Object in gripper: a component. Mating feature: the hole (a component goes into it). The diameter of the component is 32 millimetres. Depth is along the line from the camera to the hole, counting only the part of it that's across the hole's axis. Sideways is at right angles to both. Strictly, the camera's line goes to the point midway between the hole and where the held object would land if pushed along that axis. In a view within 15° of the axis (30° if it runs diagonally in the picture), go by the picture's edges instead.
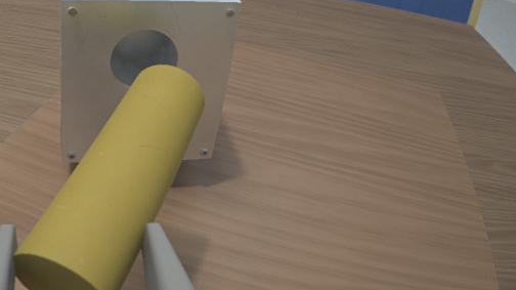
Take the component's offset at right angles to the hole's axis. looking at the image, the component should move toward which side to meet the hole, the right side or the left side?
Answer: the left side
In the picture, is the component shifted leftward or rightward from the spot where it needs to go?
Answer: It's shifted rightward.
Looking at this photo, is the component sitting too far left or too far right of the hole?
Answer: It's sitting too far right.
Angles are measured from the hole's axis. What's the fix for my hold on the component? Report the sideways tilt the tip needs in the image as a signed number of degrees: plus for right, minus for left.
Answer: -29°
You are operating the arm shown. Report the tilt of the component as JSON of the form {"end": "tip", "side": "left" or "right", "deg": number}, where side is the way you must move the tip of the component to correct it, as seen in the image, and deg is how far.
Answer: {"end": "tip", "side": "left", "deg": 29}
